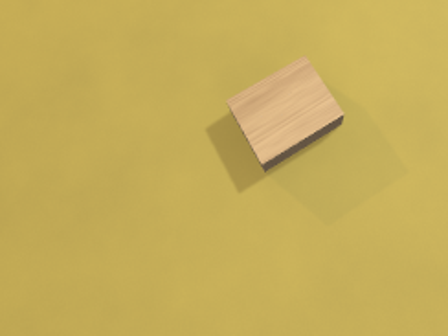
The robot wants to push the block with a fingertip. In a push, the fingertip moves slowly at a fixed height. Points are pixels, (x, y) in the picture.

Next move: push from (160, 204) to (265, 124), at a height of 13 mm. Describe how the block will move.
It slides along with almost no turn.
